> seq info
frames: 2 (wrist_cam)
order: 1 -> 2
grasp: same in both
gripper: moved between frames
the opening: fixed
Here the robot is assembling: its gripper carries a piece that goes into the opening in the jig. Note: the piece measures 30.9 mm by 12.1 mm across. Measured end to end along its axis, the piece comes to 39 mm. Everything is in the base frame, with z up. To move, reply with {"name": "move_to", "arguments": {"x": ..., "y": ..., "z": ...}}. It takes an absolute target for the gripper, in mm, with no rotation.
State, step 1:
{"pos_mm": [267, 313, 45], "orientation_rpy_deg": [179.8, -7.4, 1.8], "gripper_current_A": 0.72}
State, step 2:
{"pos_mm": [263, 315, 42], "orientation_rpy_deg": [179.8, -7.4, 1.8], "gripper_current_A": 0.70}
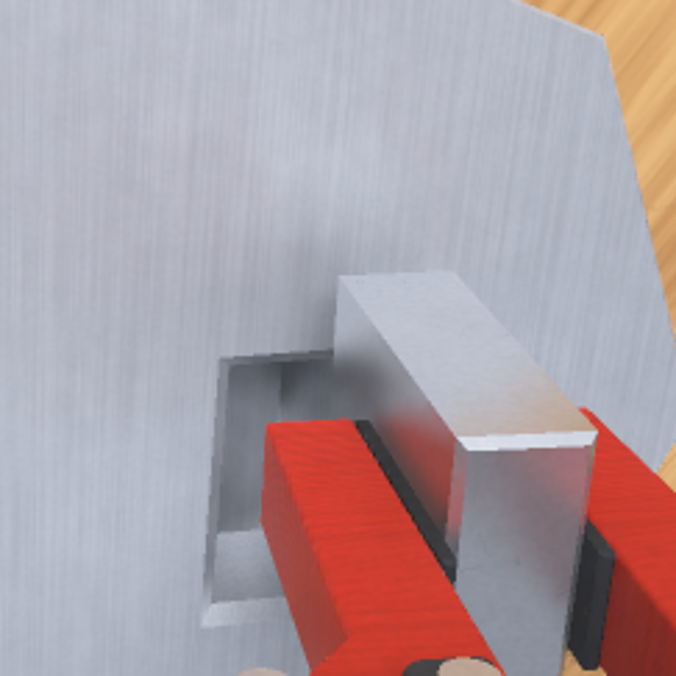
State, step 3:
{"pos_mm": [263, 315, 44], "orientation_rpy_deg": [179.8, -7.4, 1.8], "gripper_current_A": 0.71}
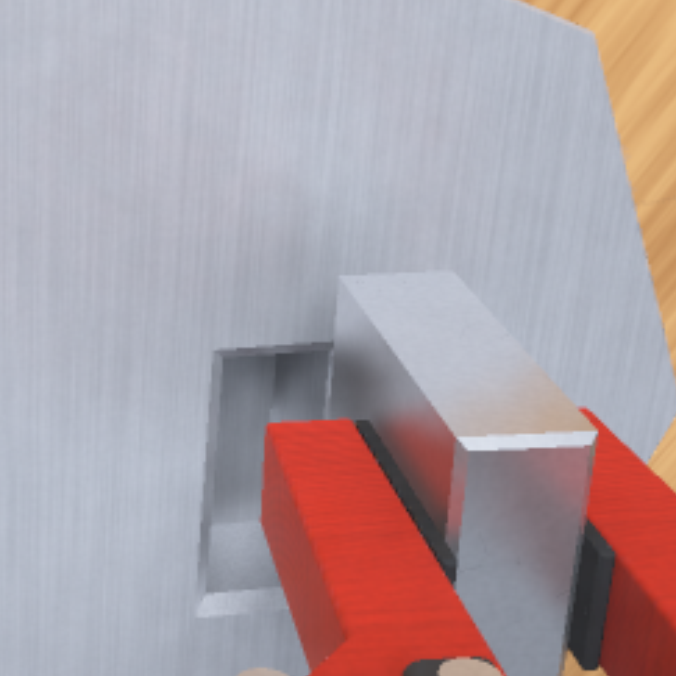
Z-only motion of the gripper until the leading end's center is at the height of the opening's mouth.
{"name": "move_to", "arguments": {"x": 263, "y": 315, "z": 35}}
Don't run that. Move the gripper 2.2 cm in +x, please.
{"name": "move_to", "arguments": {"x": 285, "y": 315, "z": 44}}
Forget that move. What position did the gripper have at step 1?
[267, 313, 45]
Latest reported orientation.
[179.8, -7.4, 1.8]
